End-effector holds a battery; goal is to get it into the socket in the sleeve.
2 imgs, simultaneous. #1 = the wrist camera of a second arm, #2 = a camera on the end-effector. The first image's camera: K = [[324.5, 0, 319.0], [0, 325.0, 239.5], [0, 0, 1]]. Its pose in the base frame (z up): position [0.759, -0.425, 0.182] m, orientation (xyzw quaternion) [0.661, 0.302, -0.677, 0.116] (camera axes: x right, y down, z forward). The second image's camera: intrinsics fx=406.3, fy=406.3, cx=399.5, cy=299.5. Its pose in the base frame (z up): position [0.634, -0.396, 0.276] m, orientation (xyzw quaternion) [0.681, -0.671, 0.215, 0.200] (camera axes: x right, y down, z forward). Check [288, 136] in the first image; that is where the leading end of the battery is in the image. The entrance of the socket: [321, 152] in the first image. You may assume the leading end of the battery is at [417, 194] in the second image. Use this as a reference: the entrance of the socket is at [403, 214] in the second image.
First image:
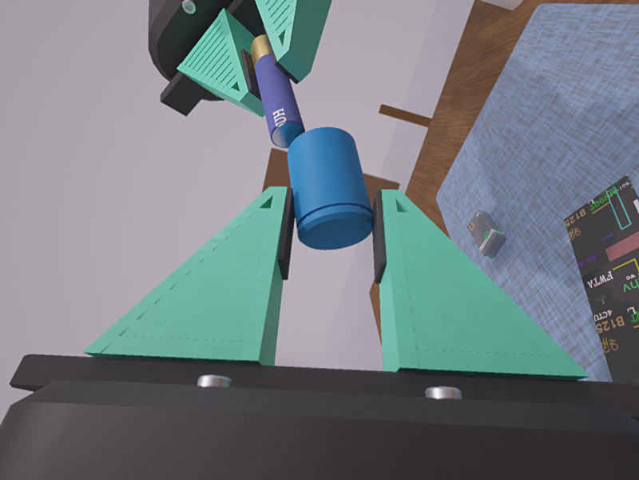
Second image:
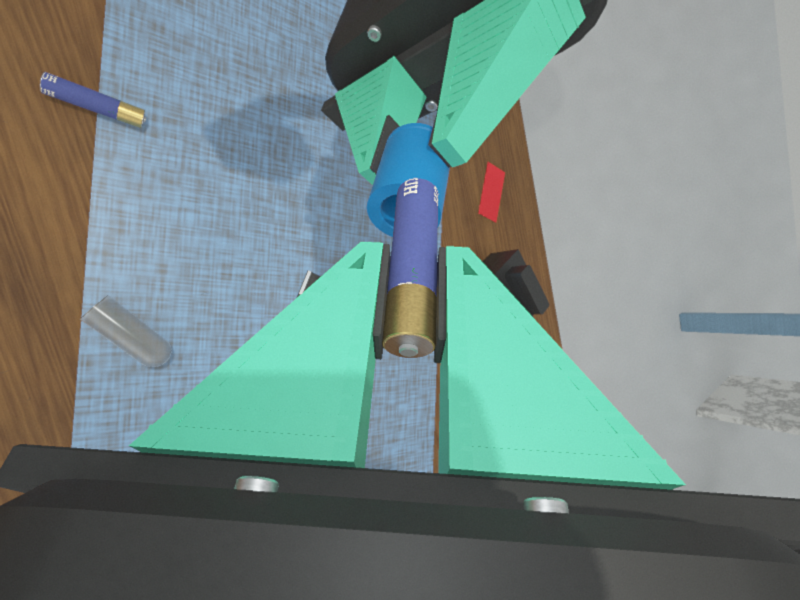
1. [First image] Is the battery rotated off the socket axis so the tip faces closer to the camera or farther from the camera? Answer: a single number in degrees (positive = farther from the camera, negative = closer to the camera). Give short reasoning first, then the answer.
Tip at [288, 136]
30 mm back along its center line: [271, 73]
If it were straight, that would be at [279, 67]
The difference has a component of 4.6 px farther from the camera
At about 2.72 px/mm, that's 4.6 / 2.72 = 1.7 mm
Its back end leans asin(1.7 / 30) = 3° that way, so its tip points closer to the camera
Final answer: -3
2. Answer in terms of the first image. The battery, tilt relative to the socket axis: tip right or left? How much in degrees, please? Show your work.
Tip at [288, 136]
30 mm back along its center line: [271, 73]
If it were straight, that would be at [279, 67]
The difference has a component of 8.6 px left
At about 2.99 px/mm, that's 8.6 / 2.99 = 2.9 mm
Its back end leans asin(2.9 / 30) = 6° that way, so its tip points right
Final answer: 6 degrees right
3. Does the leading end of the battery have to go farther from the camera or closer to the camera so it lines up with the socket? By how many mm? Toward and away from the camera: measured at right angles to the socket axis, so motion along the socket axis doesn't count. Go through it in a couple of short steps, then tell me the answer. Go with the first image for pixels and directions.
The first image: tip at [288, 136], socket at [321, 152]
The second image: tip at [417, 194], socket at [403, 214]
Let g be the gap along the axis, d the offset away from the first image's camera, and s the offset to the right in the first image
s ≈ -9.1 mm
In the first image it looks 6.5 mm out along the axis: 0.77 g - 0.64 d - 0.04 s = 6.5
In the second image it looks -5.7 mm out along the axis: 0.7 g + 0.52 d + 0.49 s = -5.7
Solving: g = 2.8 mm, d = -6.2 mm
Final answer: 6.2 mm farther
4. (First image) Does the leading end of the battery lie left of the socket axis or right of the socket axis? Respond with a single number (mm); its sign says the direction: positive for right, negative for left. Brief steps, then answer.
Tip at [288, 136], socket at [321, 152]
Gap along the axis ≈ 2.9 mm
Pushed straight in, it lands at [289, 143]
Its miss has a component of 30.5 px left
Scale that way ≈ 3.35 px/mm
Offset = 30.5 / 3.35 = 9.1 mm
Final answer: -9.1
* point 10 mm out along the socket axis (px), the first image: [317, 128]
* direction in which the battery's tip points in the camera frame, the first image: [0.23, 0.85, -0.47]
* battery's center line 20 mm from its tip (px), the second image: [414, 253]
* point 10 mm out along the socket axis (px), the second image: [397, 240]
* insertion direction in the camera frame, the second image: [0.17, -0.82, 0.55]
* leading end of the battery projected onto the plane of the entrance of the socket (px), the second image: [419, 186]
